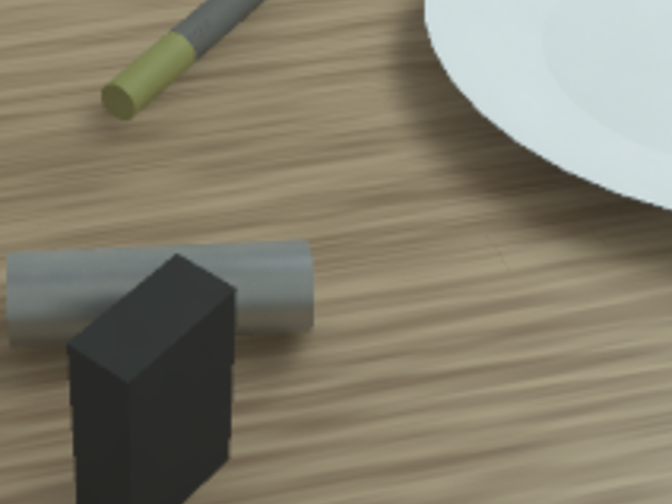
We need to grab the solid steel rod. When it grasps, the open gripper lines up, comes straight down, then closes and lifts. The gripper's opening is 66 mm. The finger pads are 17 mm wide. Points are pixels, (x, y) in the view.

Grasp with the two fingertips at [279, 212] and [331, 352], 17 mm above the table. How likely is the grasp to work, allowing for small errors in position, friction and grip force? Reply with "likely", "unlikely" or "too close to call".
too close to call
